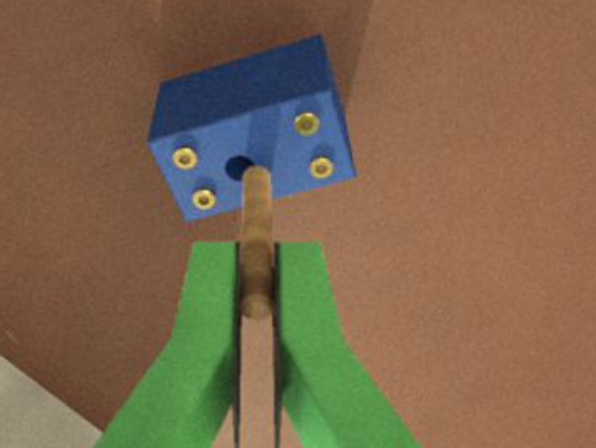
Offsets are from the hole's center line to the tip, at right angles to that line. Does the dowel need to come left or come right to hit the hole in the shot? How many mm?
Left, 3 mm

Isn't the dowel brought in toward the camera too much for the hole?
No

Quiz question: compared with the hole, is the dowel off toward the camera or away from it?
Away from it

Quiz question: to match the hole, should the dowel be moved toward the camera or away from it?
Toward it
